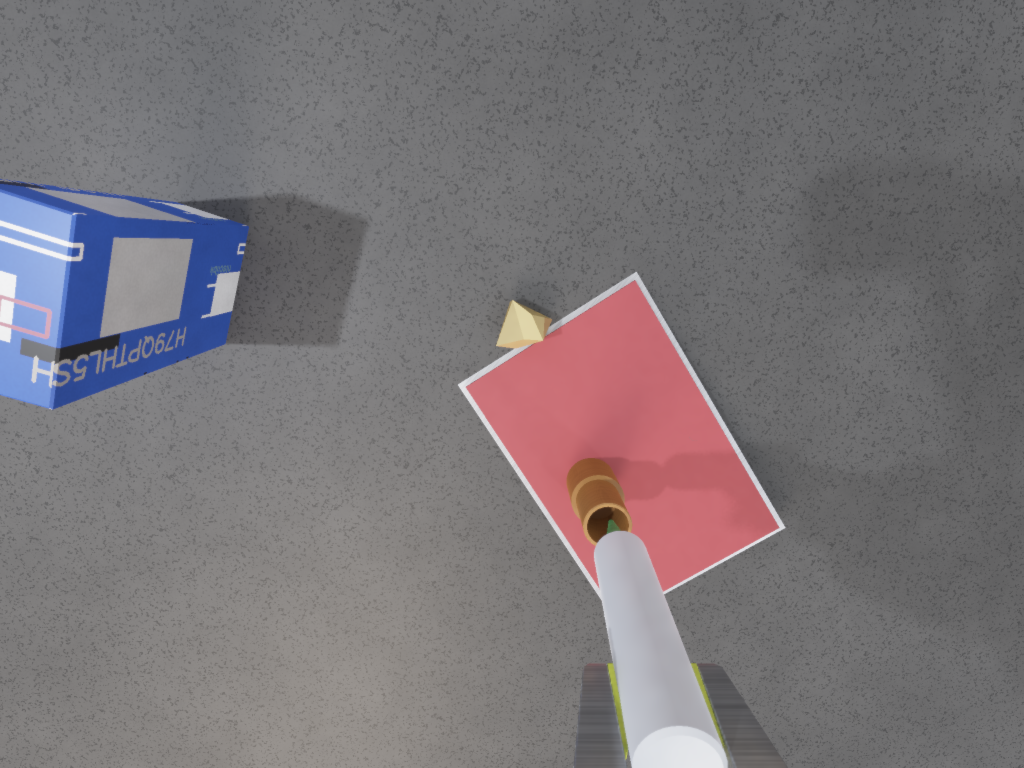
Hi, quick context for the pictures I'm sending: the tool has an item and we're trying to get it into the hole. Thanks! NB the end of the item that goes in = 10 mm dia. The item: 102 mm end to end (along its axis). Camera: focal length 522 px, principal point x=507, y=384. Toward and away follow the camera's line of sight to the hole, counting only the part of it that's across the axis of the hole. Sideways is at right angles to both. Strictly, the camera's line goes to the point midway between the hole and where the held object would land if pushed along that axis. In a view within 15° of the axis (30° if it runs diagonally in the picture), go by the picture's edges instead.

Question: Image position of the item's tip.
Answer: x=611, y=522
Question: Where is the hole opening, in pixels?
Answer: x=607, y=526
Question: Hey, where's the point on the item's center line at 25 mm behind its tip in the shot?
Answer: x=620, y=556
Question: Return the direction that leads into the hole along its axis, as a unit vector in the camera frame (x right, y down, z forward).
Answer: [0.02, -0.19, 0.98]
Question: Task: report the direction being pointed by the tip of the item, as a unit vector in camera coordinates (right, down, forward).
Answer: [0.07, -0.18, 0.98]
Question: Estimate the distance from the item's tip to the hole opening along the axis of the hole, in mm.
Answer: 4
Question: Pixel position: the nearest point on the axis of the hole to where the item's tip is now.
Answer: x=609, y=531
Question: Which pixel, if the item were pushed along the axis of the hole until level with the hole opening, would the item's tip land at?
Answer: x=609, y=517
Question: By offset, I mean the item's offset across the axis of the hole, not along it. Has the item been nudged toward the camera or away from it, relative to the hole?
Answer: Toward it
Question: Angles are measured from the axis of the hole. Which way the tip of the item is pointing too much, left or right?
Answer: It points too much to the right.
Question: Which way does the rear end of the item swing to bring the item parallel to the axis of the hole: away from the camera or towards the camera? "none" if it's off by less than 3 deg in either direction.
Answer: none
